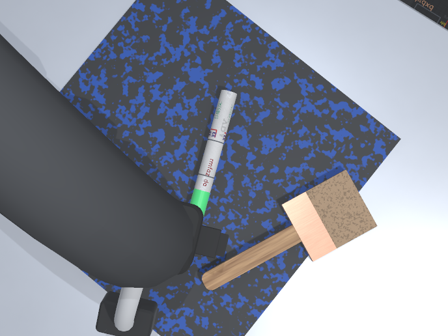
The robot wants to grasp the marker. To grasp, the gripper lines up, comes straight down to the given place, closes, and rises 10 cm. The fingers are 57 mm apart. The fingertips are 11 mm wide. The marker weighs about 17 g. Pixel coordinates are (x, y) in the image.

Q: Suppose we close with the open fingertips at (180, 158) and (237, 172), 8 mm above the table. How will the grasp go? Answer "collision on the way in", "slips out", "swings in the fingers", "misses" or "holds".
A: holds
